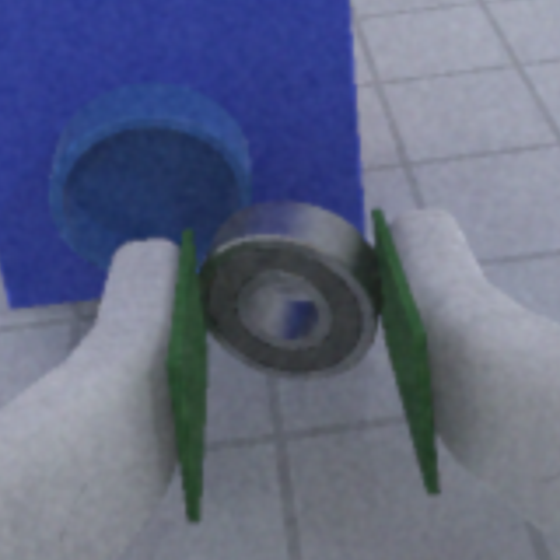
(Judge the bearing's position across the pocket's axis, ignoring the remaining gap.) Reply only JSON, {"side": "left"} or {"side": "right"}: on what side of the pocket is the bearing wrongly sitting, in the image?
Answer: {"side": "right"}

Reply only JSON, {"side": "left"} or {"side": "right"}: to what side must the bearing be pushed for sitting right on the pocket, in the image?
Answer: {"side": "left"}

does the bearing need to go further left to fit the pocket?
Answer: yes

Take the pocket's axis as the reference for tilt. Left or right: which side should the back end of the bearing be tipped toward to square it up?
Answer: Right

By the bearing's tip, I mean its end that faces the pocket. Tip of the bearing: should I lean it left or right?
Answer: Left.

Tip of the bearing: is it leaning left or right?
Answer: Right.

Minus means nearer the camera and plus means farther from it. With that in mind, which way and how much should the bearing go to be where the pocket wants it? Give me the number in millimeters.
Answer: -3.9 mm
